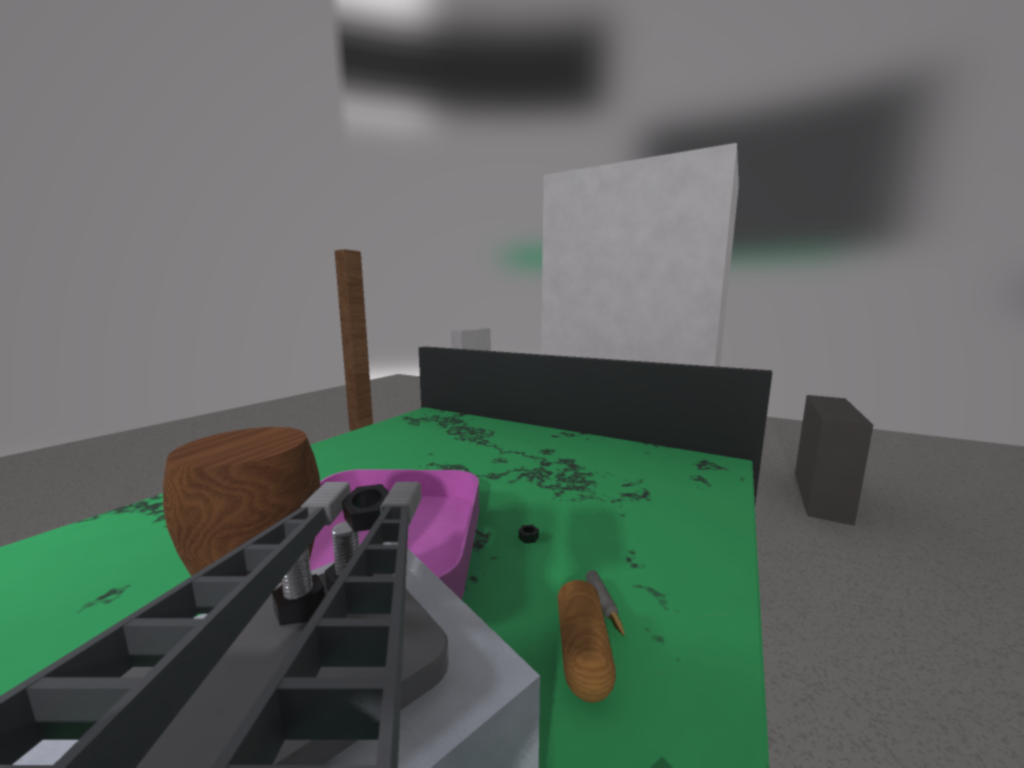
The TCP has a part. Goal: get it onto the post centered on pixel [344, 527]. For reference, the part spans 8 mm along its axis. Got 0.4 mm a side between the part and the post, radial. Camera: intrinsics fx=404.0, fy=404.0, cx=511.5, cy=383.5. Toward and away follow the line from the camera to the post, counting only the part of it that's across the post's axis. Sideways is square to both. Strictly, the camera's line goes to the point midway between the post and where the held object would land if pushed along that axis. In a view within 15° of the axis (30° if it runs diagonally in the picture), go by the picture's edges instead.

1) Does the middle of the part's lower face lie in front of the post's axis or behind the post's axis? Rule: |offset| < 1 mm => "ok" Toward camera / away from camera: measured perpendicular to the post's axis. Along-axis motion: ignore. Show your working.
Bottom at [370, 516], post at [344, 527]
Gap along the axis ≈ 8.2 mm
Pushed straight on, it lands at [371, 535]
Its miss has a component of 13.6 px toward the viewer
Scale that way ≈ 1.31 px/mm
Offset = 13.6 / 1.31 = 10.4 mm
Answer: In front
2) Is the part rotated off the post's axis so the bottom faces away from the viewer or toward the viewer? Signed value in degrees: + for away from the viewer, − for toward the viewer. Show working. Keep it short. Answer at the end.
If it were straight, the part would be seen about 62° from end-on
It's seen about 52° from end-on
Its tail end leans 62 - 52 = 10° toward the viewer, so its bottom points away from the viewer
Answer: 10
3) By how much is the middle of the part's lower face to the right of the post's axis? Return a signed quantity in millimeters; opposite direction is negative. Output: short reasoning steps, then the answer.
Bottom at [370, 516], post at [344, 527]
Gap along the axis ≈ 8.2 mm
Pushed straight on, it lands at [371, 535]
Its miss has a component of 26.0 px to the right
Scale that way ≈ 2.77 px/mm
Offset = 26.0 / 2.77 = 9.4 mm
Answer: 9.4
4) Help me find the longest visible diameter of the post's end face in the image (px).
26 px
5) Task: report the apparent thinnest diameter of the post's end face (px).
12 px
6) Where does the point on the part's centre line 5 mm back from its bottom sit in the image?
[368, 505]
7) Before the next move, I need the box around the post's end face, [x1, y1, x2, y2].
[331, 520, 357, 533]
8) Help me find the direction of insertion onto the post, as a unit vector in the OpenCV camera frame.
[0.00, 0.98, 0.20]
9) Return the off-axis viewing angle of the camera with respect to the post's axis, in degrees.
61 degrees
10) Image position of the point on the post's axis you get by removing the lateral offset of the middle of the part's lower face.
[343, 508]
